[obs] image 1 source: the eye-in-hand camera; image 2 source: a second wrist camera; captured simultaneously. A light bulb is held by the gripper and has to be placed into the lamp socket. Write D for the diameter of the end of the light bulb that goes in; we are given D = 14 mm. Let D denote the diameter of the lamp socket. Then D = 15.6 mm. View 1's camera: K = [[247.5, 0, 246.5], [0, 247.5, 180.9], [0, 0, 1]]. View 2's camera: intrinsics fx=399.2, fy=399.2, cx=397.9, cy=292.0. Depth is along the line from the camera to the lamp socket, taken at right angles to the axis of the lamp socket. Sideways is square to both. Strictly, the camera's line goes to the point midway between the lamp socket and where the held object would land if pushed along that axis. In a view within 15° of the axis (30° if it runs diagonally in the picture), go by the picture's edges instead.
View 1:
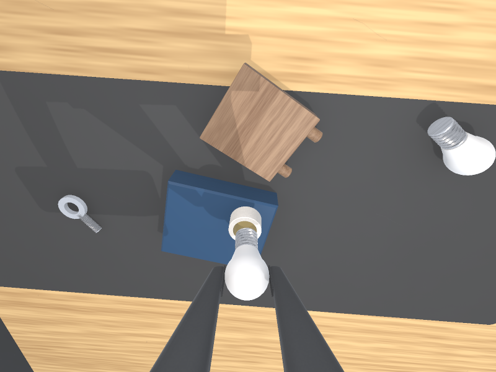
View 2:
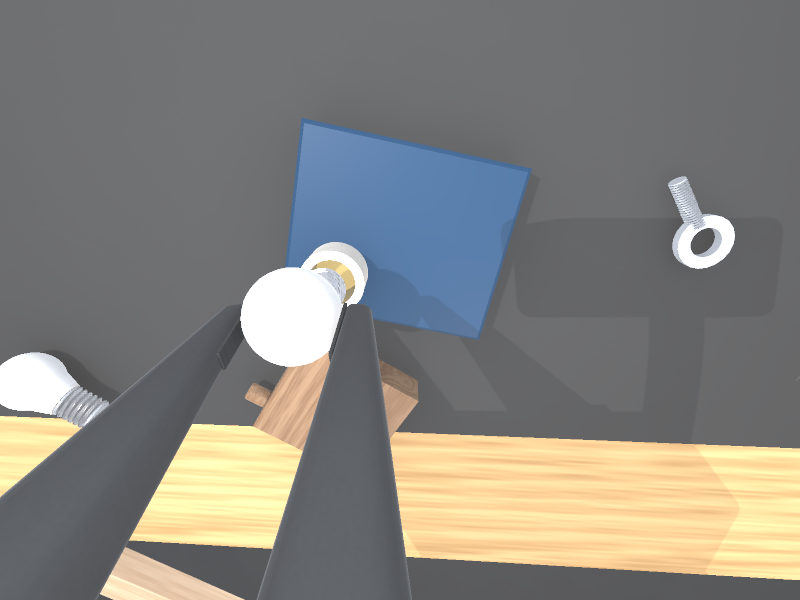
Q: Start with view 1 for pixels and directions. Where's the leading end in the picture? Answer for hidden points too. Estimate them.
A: (246, 235)
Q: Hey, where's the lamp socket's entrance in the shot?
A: (244, 230)
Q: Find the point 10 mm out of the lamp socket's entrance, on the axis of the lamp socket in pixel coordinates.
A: (244, 241)
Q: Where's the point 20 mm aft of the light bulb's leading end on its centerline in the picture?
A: (246, 261)
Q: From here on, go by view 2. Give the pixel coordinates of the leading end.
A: (325, 288)
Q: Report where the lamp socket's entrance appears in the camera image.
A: (331, 283)
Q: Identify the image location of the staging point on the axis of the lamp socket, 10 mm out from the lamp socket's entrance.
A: (325, 294)
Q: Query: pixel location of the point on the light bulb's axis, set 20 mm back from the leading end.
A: (305, 306)
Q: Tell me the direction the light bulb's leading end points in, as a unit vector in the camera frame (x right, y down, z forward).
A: [0.09, -0.24, 0.97]
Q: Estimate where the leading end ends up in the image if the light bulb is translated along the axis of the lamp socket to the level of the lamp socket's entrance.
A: (327, 284)
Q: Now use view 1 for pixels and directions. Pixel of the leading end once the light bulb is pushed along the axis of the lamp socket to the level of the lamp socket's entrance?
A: (246, 230)
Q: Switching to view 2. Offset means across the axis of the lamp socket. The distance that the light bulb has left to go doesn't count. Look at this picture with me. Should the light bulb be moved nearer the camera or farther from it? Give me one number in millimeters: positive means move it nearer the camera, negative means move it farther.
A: +0.8 mm
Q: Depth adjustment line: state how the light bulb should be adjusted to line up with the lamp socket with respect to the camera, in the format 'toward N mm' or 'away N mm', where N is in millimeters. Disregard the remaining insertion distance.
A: toward 0.8 mm
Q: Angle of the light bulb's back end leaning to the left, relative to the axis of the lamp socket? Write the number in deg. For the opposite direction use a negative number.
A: +6
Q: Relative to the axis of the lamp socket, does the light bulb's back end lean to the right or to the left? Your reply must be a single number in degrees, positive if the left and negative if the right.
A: +6
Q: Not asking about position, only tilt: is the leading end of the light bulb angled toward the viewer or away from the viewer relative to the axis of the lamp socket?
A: Away
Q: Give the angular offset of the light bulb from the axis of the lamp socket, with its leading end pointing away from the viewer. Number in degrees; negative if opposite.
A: +4
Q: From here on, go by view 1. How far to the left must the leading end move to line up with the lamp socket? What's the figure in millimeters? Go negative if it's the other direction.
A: +1.1
